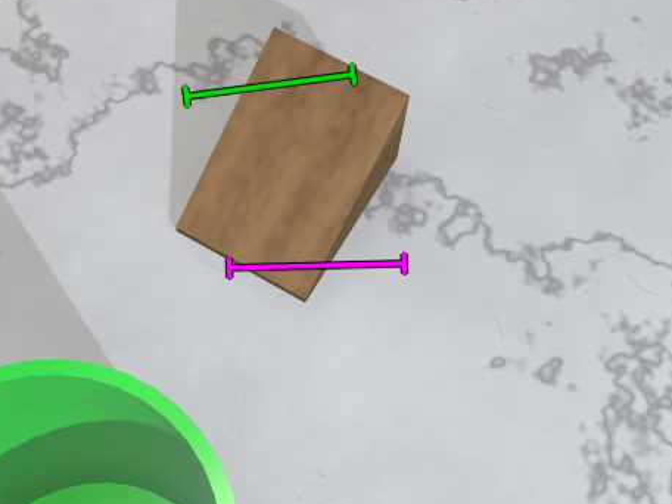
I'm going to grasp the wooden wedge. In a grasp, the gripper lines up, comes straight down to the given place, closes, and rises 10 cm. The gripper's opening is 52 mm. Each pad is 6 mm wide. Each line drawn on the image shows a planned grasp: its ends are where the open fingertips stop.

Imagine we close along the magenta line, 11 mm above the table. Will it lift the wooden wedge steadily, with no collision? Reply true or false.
false
